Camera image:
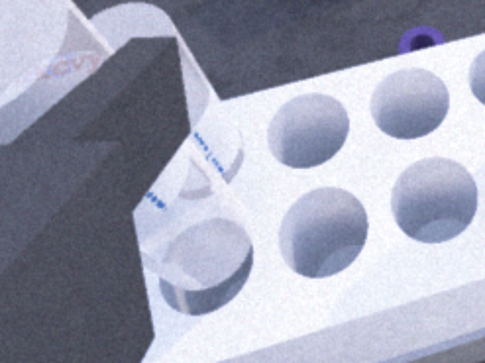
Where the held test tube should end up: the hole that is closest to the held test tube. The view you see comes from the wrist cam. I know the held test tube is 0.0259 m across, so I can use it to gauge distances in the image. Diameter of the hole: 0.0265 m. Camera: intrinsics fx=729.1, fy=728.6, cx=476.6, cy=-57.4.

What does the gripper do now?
Tilt the held test tube's tail end 3° to the left and 5° toward the top of the picture, pivoting on its leading end. Move the held test tube 2.2 mm to the left and 3.2 mm toward the bottom of the picture. Then slide it straight in.
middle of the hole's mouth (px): (206, 264)
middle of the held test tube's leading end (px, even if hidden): (205, 239)
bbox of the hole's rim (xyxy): [159, 218, 253, 315]
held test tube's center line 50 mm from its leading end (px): (140, 183)
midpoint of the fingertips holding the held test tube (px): (67, 87)
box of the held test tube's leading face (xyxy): [161, 197, 248, 285]
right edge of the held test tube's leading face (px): (247, 239)
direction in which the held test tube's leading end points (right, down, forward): [-0.02, 0.58, 0.82]
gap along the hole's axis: 11.0 mm
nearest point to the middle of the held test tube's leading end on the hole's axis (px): (194, 252)
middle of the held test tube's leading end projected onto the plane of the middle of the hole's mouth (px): (217, 252)
